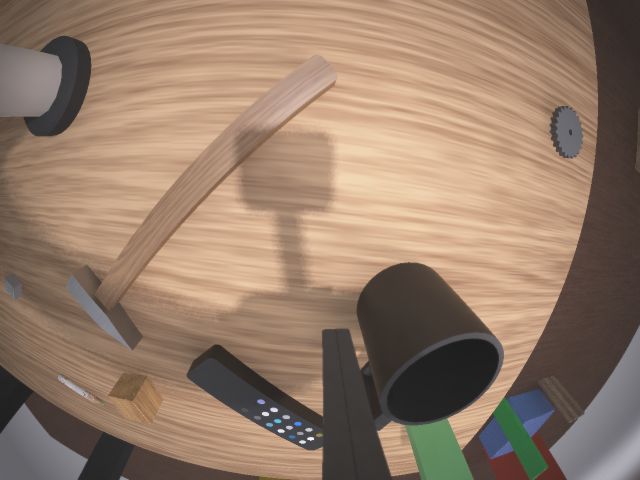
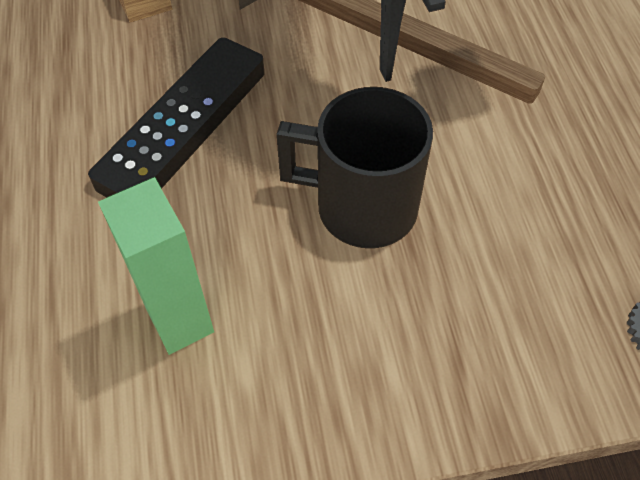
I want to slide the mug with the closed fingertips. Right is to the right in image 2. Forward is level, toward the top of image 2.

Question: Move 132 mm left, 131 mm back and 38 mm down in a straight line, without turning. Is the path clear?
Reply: No
